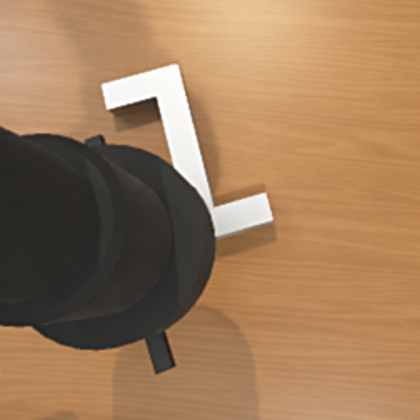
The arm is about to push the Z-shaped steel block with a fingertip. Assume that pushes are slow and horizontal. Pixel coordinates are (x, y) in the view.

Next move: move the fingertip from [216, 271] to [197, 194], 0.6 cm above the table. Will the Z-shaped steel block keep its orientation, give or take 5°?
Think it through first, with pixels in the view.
In the view, it goes mostly up.
The center of mass is at [187, 153].
The push's line passes through the center of mass.
Pushing up, through the center of mass, slides it with almost no turn.
Answer: Yes
